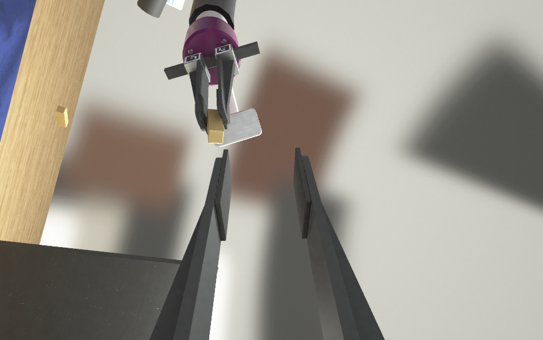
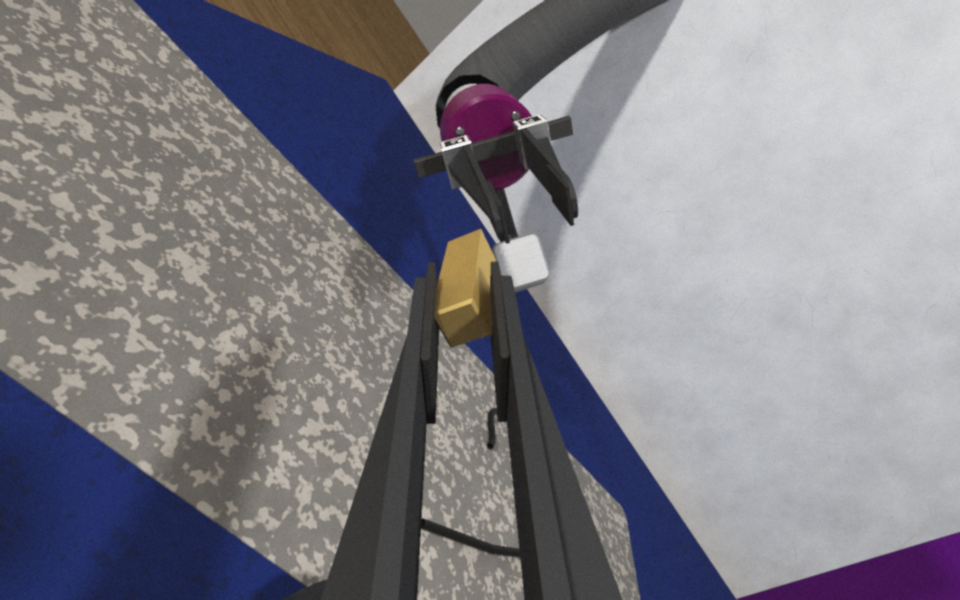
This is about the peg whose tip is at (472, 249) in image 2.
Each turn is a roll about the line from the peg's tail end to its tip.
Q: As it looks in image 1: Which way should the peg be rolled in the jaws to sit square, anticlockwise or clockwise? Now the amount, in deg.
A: Anticlockwise, 24°
